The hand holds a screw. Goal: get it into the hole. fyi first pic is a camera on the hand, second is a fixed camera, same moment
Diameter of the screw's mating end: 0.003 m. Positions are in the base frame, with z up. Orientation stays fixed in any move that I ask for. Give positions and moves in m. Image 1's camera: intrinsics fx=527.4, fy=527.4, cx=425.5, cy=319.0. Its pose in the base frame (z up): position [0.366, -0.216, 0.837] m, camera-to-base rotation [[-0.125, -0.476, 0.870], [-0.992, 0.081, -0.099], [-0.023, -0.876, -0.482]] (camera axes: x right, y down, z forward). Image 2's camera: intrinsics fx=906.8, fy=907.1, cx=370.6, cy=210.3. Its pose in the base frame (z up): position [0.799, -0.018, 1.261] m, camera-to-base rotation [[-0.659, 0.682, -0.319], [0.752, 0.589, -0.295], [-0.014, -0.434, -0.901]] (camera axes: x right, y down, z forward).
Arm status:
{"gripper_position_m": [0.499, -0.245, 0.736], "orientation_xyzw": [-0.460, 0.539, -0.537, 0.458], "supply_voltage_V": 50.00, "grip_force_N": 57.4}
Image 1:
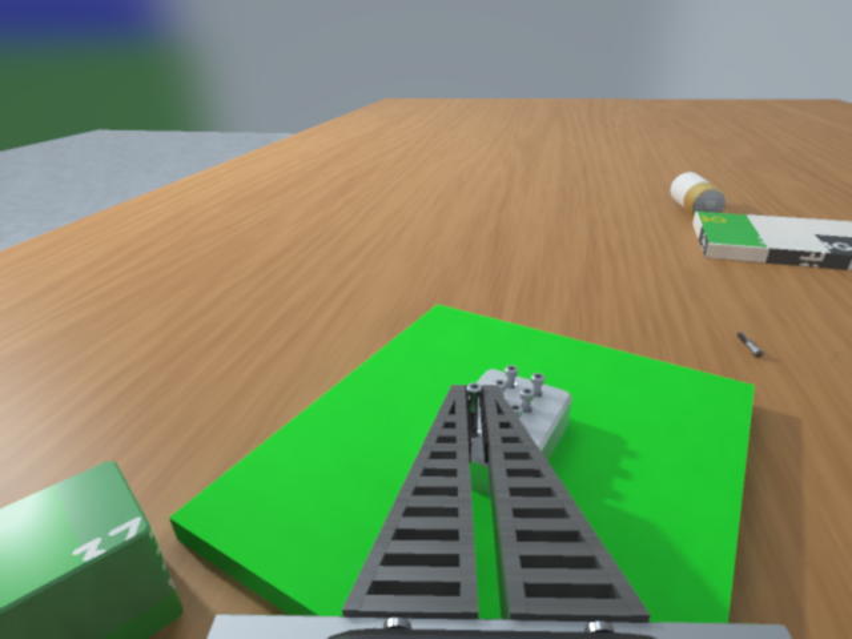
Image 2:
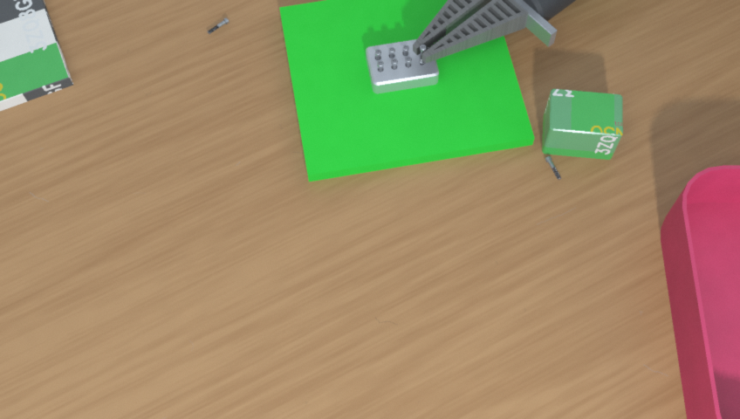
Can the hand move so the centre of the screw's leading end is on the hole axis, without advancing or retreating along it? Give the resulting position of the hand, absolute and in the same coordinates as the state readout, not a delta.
[0.499, -0.245, 0.736]
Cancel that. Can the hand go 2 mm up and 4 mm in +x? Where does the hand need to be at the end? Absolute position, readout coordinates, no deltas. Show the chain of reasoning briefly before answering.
Now at [0.499, -0.245, 0.736]
Move by [0.004, 0.000, 0.002]
x: 0.499 + 0.004 = 0.503
y: -0.245 + 0.000 = -0.245
z: 0.736 + 0.002 = 0.738
=> [0.503, -0.245, 0.738]
